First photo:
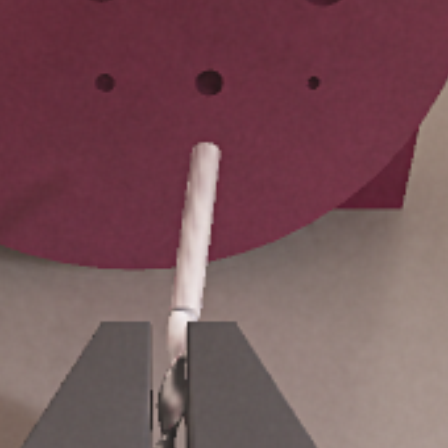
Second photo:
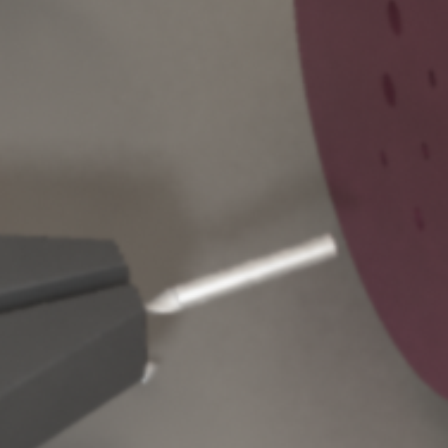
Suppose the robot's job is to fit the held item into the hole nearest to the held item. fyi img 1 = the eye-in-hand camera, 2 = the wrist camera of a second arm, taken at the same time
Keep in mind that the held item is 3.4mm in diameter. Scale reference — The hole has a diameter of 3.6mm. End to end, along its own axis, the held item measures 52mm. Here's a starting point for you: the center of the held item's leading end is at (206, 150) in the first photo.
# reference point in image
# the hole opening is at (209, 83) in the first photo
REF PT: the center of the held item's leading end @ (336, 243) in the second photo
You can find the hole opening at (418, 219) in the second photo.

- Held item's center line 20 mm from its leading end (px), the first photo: (187, 291)
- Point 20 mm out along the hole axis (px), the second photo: (284, 252)
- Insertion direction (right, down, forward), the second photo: [0.94, -0.21, 0.28]
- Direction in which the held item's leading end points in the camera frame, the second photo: [0.95, -0.32, 0.01]
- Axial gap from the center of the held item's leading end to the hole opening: 12.1 mm
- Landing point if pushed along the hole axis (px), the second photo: (416, 224)
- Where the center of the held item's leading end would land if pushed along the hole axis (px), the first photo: (204, 94)
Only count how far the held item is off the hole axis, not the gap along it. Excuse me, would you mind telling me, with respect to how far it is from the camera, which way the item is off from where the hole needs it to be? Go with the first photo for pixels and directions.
Too far from the camera
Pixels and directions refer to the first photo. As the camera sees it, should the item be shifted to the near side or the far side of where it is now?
the near side
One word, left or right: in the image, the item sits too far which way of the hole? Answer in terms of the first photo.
left
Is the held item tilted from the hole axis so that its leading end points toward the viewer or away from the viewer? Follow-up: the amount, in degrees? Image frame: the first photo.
15° toward
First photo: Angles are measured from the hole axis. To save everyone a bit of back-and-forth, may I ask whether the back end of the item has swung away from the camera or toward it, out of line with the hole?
Away
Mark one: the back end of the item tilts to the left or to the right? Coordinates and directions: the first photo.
left
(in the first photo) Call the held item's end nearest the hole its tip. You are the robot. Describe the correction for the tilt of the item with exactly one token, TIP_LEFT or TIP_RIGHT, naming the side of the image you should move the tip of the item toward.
TIP_LEFT
